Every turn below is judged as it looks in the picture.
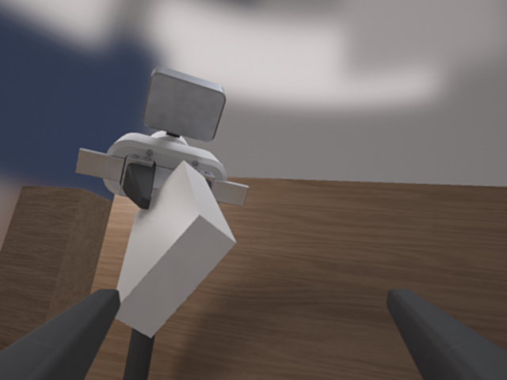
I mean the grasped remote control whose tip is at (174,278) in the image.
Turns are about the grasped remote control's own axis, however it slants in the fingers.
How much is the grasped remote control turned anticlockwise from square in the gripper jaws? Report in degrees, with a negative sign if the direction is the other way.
-27
